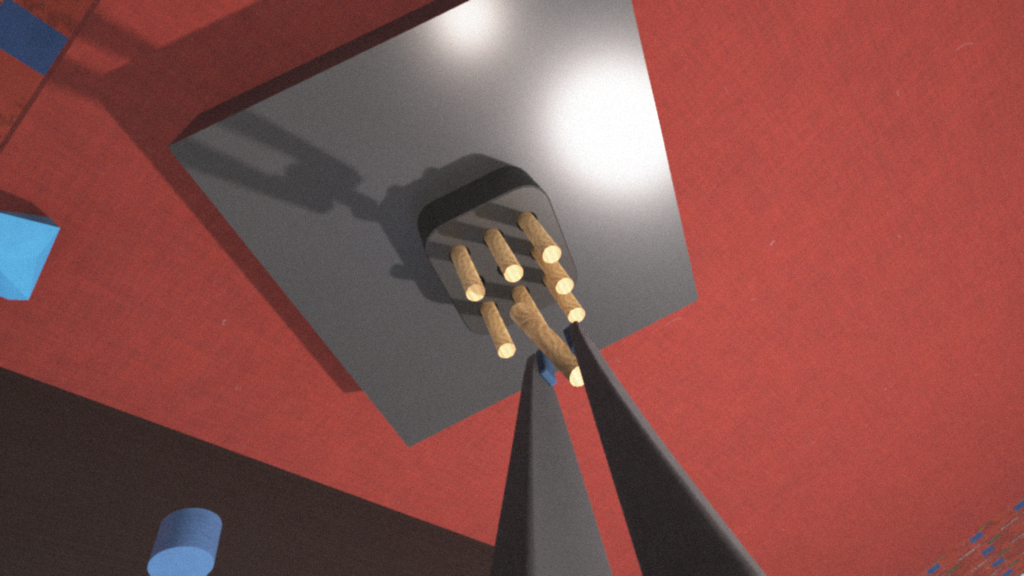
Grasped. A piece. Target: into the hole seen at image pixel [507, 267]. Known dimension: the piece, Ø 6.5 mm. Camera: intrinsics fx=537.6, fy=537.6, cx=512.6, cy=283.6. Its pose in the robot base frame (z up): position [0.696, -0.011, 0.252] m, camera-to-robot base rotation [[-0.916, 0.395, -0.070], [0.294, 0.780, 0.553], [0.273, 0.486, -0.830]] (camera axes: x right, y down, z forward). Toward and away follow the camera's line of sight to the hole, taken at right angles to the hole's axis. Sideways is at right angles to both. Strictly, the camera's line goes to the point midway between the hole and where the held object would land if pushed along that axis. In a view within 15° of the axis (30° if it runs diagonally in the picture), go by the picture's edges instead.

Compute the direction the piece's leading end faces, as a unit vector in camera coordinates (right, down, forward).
[-0.40, -0.38, 0.84]
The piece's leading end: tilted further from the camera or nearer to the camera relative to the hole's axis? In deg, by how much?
further, 2°
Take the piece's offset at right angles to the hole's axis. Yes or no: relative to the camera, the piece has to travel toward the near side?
No
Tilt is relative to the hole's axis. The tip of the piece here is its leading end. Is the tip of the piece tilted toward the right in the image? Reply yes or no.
no
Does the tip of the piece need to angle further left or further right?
Further right
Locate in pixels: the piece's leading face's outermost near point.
(514, 304)
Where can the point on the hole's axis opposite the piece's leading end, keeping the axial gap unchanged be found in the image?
(539, 324)
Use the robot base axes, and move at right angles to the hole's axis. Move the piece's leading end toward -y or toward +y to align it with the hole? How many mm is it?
+y, 8.0 mm
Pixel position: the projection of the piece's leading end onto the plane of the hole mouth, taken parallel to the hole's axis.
(489, 255)
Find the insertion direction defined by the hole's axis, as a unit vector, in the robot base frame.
[0.00, 0.00, -1.00]
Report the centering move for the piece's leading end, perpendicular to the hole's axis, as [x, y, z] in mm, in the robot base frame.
[-4.9, 8.0, 0.0]
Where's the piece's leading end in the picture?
(519, 311)
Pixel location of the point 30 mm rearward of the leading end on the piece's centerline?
(563, 357)
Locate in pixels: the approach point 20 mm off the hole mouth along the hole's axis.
(521, 293)
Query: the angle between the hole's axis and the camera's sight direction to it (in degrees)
32°
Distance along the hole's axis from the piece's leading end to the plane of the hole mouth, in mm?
40.5 mm
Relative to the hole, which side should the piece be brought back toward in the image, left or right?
Right
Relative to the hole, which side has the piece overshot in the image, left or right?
Left
